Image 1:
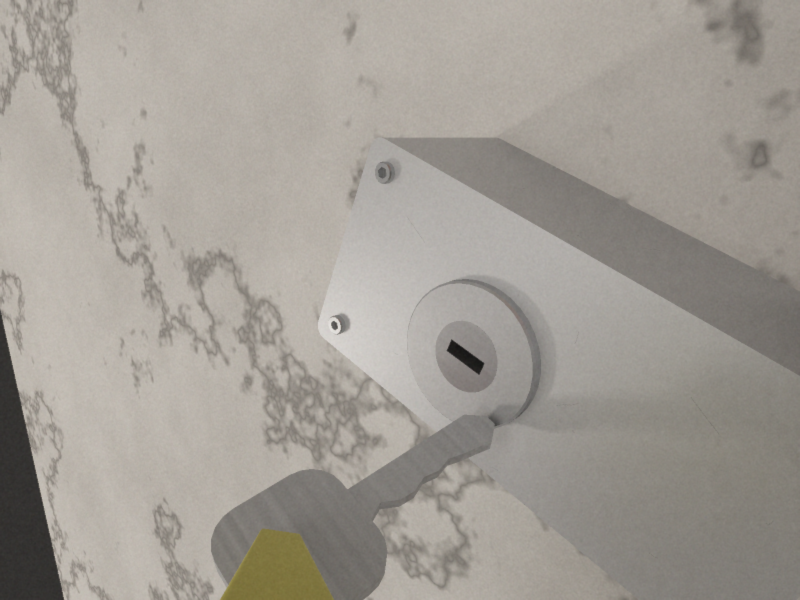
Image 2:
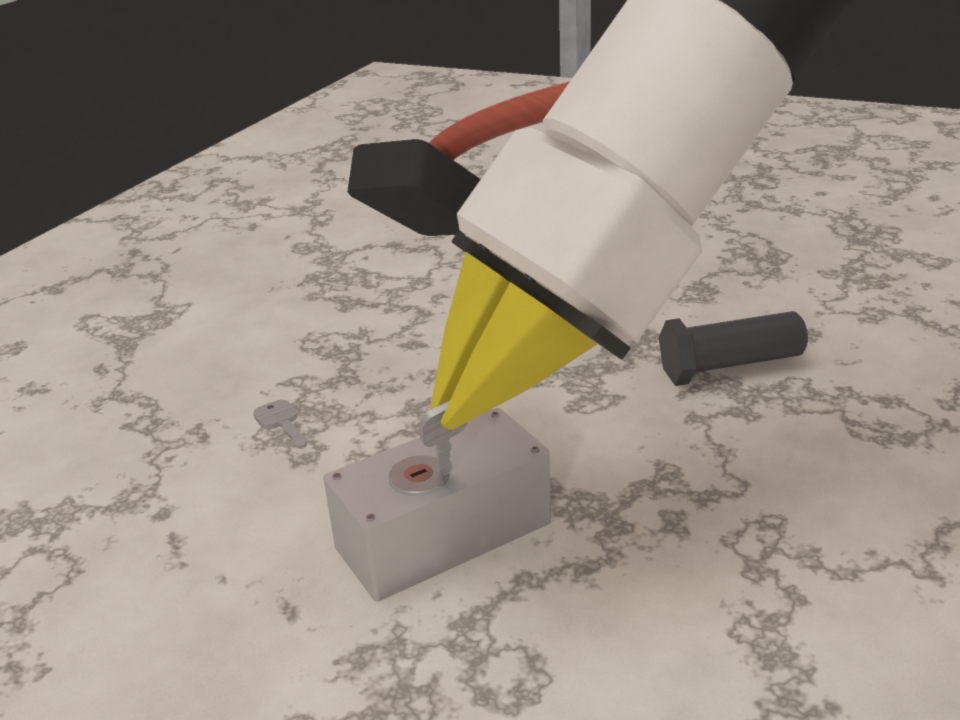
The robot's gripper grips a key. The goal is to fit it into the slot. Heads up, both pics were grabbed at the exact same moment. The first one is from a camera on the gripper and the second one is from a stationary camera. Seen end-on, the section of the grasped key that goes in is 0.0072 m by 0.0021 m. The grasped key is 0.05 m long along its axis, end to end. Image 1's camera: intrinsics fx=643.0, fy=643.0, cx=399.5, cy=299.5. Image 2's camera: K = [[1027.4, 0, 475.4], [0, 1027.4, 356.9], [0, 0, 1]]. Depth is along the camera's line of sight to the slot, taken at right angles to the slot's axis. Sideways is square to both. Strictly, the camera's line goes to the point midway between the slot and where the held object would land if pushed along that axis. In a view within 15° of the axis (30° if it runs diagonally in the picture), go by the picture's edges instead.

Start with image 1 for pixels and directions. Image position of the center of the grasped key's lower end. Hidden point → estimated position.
(489, 423)

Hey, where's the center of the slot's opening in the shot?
(465, 356)

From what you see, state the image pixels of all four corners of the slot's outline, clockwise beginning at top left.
(451, 338), (484, 363), (479, 375), (446, 350)

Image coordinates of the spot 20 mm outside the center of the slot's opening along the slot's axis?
(393, 389)

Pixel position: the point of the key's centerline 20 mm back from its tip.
(400, 483)

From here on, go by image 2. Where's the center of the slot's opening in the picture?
(418, 473)

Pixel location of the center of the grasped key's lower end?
(445, 473)

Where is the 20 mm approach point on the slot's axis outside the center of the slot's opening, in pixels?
(414, 436)

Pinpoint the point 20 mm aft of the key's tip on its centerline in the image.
(444, 448)

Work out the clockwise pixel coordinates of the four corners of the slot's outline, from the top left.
(409, 474), (424, 468), (427, 471), (412, 477)

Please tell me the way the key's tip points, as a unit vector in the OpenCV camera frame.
[0.00, 0.63, 0.78]

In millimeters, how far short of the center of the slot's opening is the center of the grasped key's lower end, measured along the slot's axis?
0.6 mm

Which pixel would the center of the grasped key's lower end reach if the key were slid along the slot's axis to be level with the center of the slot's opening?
(445, 474)

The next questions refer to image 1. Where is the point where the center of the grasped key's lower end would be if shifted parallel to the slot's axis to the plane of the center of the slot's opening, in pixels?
(491, 422)

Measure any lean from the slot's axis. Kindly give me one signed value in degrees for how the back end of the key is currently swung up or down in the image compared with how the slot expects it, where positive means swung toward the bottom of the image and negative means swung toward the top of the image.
+3°

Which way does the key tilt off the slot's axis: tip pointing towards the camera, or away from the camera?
Towards

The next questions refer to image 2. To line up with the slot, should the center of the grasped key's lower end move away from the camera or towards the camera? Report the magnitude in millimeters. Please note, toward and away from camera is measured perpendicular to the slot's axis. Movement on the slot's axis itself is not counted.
2.9 mm away

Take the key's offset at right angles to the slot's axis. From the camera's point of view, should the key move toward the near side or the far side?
Toward the far side.
